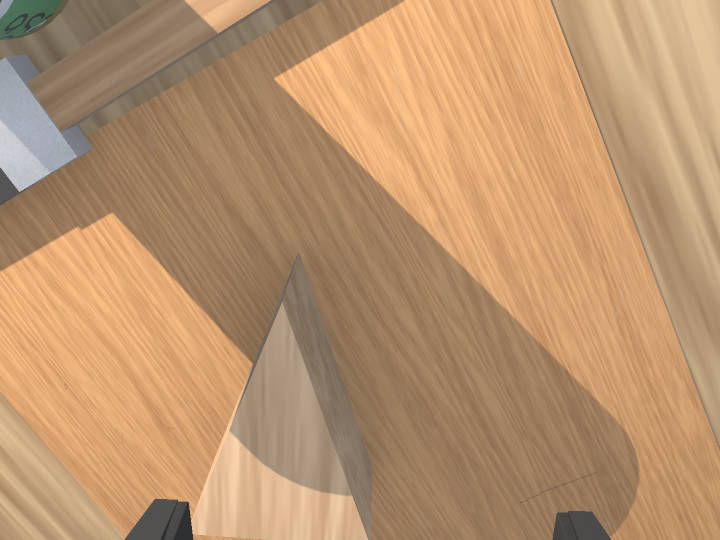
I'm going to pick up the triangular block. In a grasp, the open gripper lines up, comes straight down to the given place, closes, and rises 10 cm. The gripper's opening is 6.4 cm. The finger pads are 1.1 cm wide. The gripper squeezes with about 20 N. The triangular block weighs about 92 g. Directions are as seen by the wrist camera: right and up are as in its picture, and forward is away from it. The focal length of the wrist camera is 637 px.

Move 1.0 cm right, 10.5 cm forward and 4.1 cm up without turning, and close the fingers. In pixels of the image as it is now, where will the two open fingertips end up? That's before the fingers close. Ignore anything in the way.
(300, 282) and (487, 286)

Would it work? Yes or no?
No
